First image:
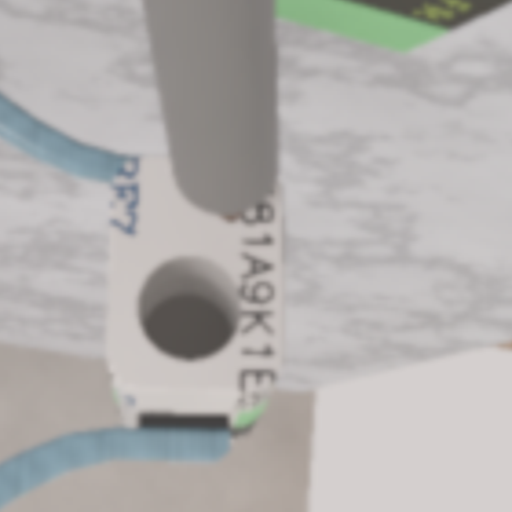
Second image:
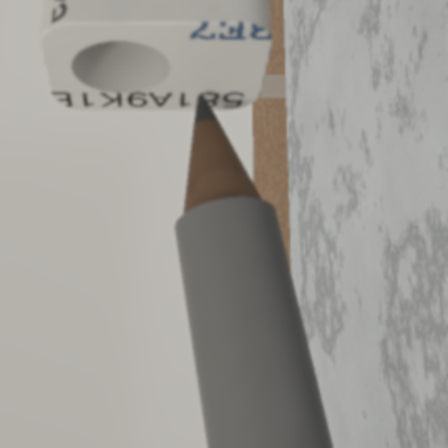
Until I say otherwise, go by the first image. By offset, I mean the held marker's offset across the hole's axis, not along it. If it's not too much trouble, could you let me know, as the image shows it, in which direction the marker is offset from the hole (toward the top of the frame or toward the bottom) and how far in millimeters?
Toward the top of the frame, 12.7 mm
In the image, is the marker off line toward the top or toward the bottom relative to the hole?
Toward the top
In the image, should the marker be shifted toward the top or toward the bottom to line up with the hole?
Toward the bottom
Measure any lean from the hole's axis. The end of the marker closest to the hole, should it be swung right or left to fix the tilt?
It should be swung left.
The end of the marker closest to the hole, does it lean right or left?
It leans right.
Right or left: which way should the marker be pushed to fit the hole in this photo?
It should be pushed to the left.
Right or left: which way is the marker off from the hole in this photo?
It's off to the right.
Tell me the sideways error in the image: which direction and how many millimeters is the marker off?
Right, 6.2 mm
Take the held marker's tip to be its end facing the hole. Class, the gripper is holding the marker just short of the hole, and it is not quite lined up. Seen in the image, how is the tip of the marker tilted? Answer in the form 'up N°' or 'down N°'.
down 7.3°
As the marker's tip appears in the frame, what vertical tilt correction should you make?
Tip tilted up
